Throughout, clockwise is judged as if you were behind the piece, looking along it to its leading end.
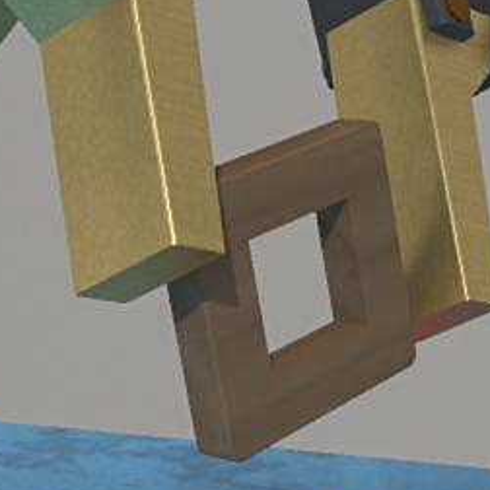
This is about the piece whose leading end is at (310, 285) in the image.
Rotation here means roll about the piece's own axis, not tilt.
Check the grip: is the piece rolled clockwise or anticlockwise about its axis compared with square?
clockwise

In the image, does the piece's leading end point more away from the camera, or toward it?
toward

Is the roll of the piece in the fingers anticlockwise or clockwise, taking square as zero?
clockwise
